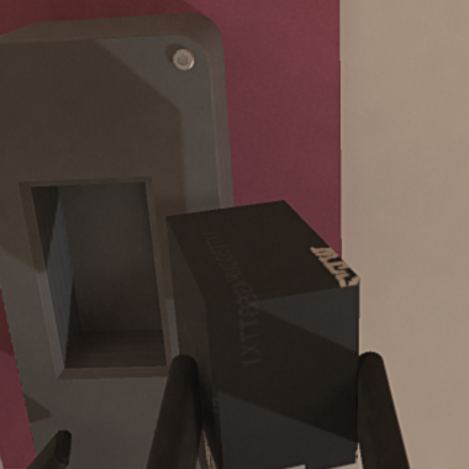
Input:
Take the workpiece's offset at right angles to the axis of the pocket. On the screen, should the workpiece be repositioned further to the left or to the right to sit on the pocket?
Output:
It should be repositioned further to the left.
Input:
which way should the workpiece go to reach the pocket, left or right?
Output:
left
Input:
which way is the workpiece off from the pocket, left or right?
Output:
right
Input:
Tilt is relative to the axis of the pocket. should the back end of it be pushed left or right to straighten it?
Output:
left
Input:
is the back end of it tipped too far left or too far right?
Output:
right
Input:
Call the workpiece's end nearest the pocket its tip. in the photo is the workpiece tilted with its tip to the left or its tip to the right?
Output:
left
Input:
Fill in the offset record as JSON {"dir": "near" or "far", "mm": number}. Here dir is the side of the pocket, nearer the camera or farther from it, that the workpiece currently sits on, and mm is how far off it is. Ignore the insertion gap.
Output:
{"dir": "near", "mm": 13.8}
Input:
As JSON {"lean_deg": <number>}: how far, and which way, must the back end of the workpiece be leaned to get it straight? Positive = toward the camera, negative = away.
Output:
{"lean_deg": -7}
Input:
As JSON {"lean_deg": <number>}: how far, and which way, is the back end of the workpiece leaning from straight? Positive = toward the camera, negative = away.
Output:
{"lean_deg": 7}
